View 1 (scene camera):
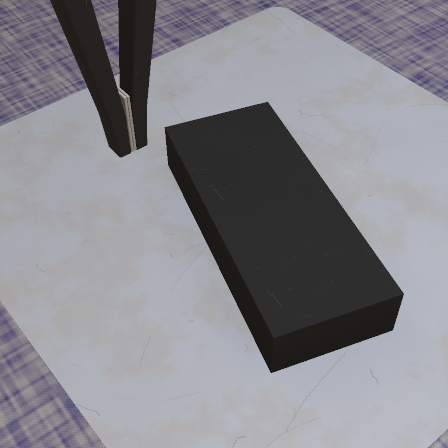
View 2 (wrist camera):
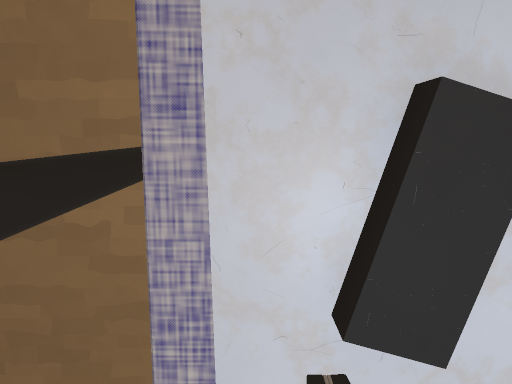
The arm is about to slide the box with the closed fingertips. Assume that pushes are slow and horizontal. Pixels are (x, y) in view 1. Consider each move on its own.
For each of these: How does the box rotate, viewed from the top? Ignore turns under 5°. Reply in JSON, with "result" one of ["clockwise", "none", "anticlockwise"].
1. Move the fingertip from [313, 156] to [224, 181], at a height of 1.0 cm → {"result": "anticlockwise"}
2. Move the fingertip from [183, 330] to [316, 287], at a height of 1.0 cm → {"result": "anticlockwise"}
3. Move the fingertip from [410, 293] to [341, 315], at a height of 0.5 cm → {"result": "clockwise"}
